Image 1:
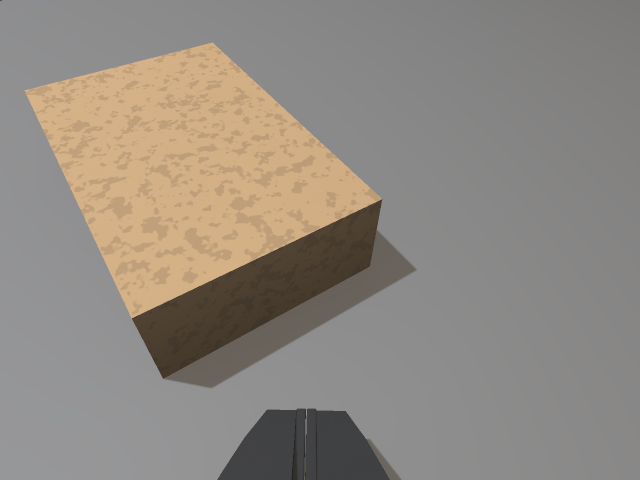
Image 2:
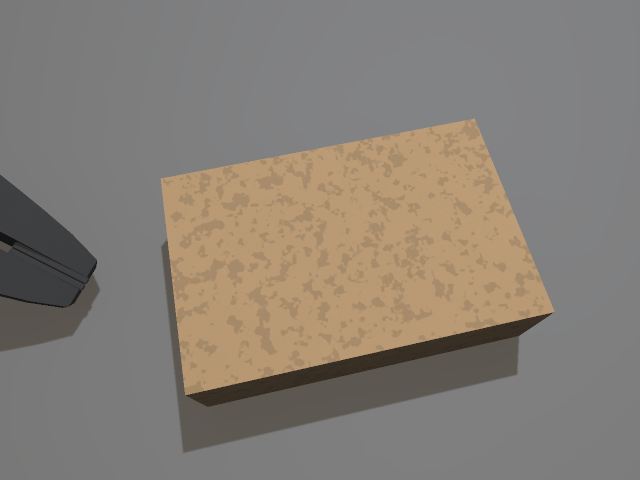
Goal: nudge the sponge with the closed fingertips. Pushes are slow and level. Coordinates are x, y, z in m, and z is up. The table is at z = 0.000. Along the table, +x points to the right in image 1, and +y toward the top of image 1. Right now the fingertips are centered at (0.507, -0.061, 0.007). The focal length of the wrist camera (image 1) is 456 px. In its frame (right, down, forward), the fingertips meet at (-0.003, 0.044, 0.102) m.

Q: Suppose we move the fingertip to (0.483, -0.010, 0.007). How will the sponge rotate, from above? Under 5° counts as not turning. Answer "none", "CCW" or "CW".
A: none

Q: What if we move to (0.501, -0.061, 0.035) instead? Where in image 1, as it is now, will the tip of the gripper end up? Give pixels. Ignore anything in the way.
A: (272, 384)

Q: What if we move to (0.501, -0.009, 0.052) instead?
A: (286, 129)
